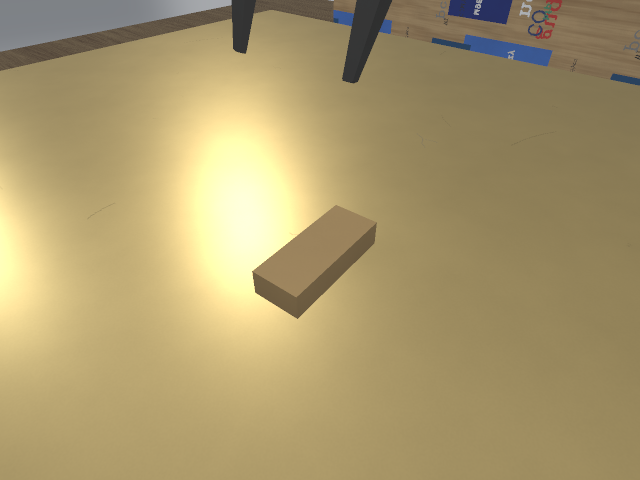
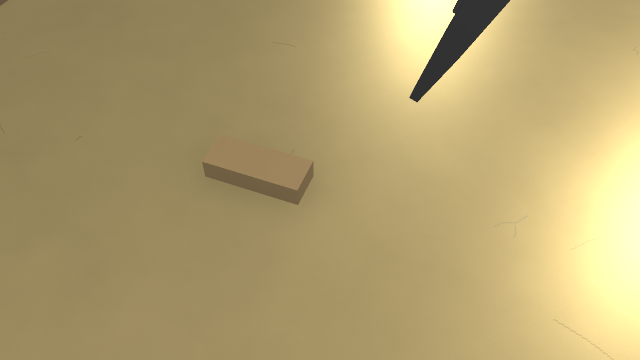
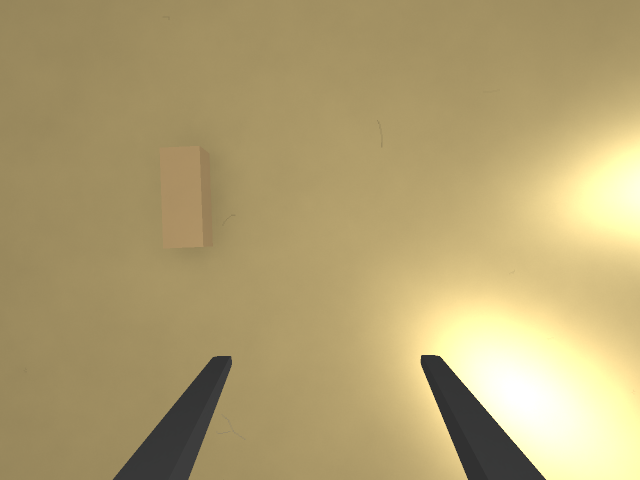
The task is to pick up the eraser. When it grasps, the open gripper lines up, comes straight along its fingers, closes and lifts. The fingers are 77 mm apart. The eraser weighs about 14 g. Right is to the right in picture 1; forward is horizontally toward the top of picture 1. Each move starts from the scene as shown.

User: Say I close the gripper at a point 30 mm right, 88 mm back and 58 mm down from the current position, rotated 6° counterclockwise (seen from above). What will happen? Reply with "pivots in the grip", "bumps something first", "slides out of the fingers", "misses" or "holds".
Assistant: bumps something first

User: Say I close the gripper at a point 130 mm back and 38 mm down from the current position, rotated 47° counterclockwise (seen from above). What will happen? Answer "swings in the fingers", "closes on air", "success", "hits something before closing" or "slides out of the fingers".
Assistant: closes on air

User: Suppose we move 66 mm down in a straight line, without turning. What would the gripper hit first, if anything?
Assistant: The table

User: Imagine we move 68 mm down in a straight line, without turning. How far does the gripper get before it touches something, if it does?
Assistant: About 53 mm

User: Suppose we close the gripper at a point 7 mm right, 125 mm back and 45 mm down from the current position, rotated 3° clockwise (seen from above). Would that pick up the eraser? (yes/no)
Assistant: yes

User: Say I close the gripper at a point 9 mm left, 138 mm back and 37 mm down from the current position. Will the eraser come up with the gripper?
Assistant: No

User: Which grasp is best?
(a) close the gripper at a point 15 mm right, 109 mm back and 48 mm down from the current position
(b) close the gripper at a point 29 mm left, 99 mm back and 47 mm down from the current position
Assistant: (a)

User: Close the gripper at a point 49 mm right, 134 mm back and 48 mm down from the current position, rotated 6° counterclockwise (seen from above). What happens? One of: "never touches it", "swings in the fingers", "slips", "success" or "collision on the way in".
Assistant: collision on the way in
